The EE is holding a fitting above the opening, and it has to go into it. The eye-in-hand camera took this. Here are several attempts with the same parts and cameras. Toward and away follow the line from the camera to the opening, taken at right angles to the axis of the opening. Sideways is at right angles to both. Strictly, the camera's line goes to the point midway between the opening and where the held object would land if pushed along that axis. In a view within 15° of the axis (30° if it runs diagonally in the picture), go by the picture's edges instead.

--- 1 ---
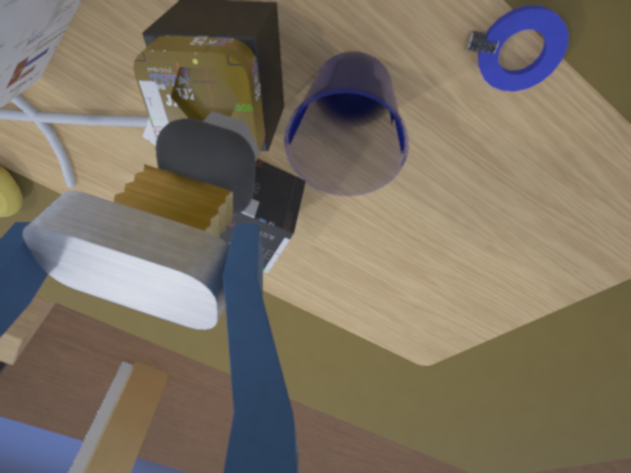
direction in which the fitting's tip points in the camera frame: [0.26, -0.69, 0.68]

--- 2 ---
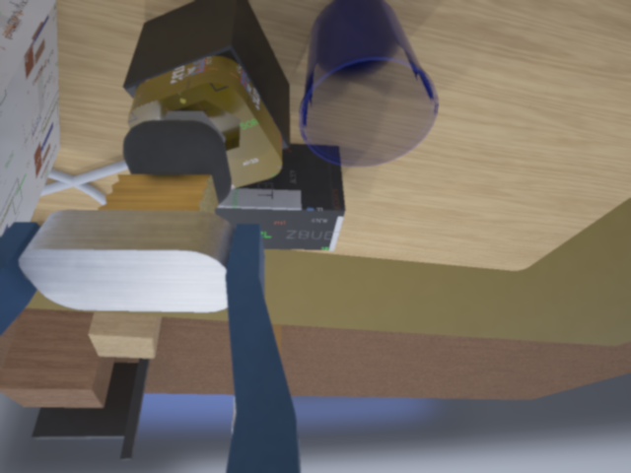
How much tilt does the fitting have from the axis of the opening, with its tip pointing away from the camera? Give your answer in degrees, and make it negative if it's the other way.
9
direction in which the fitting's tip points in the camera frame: [0.02, -0.72, 0.69]

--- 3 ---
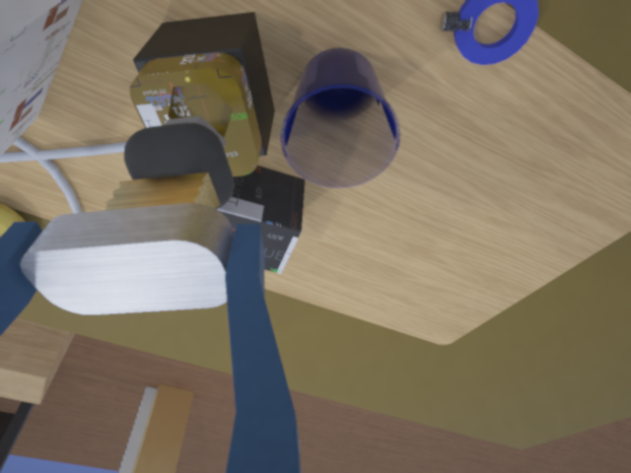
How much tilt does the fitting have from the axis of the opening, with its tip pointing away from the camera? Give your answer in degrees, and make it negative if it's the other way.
2
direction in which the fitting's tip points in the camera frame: [0.03, -0.69, 0.72]
